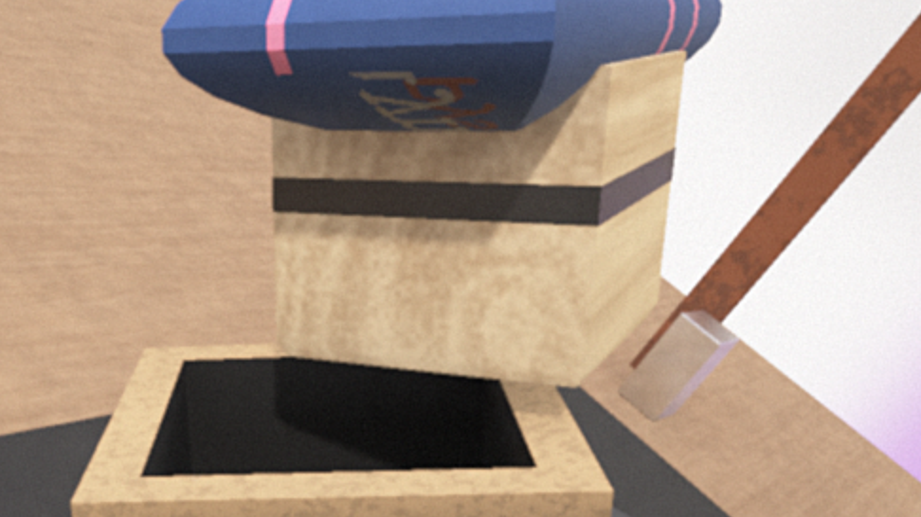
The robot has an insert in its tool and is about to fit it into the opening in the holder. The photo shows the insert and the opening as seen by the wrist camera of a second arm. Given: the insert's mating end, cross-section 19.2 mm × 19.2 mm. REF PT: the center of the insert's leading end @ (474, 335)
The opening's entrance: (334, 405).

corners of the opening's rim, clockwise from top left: (183, 359), (487, 349), (537, 468), (139, 477)
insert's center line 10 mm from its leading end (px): (481, 177)
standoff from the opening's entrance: 2.6 mm
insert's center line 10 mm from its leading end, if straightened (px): (479, 178)
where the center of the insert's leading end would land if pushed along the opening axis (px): (472, 372)
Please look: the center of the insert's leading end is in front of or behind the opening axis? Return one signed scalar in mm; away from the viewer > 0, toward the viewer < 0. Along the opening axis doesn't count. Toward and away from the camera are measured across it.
+6.5
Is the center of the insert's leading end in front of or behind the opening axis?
behind
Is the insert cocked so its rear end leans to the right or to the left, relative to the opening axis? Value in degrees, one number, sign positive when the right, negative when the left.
+1
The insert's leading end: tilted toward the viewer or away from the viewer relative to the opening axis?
toward
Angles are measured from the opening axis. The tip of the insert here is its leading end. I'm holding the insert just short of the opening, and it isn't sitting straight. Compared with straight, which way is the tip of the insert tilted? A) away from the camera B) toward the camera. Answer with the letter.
B
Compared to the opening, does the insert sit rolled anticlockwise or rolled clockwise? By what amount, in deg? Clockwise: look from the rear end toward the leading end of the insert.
clockwise, 26°
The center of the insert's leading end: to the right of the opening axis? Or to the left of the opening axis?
right
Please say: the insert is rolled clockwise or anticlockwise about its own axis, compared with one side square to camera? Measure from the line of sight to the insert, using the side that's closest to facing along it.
clockwise
